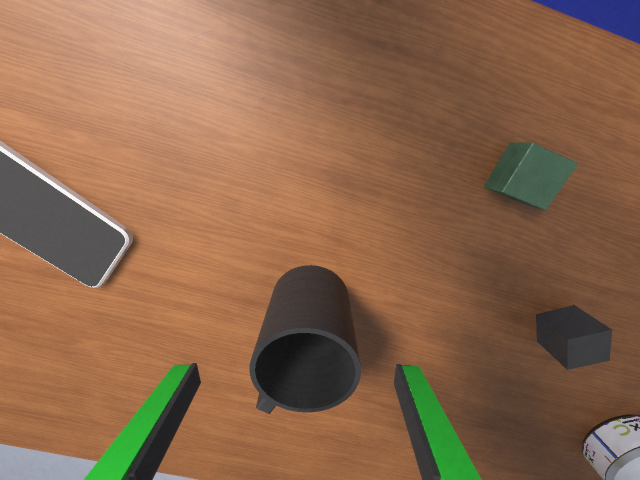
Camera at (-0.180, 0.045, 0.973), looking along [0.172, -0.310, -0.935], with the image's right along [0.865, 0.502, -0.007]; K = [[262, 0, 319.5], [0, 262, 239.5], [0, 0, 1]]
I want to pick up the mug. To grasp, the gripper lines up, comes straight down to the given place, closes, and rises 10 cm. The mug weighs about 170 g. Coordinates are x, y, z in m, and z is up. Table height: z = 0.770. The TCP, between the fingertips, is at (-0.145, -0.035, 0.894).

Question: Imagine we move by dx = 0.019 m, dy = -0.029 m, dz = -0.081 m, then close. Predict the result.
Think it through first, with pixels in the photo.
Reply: Open fingertips: (257, 316) and (363, 317)
Their height above the table: 0.043 m
Way in: clear.
The fingers overlap it by 0.037 m from their tips.
Width at the pads: 0.065 m
Once gripped, the pads press on it about 5° from head-on.
Weight: about 170 g
Center of mass: (304, 330), 0.020 m horizontally from the middle of where it's gripped
The pads can hold that.
Answer: It's held firmly, and lifts cleanly.

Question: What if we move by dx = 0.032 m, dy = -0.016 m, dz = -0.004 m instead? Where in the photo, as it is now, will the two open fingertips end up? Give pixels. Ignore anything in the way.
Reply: (257, 415) and (429, 416)

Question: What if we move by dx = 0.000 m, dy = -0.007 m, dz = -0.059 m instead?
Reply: (237, 300) and (363, 300)

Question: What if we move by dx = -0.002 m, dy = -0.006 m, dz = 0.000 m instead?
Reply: (190, 380) and (382, 381)

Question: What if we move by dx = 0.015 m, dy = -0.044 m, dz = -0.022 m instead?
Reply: (214, 401) and (358, 402)
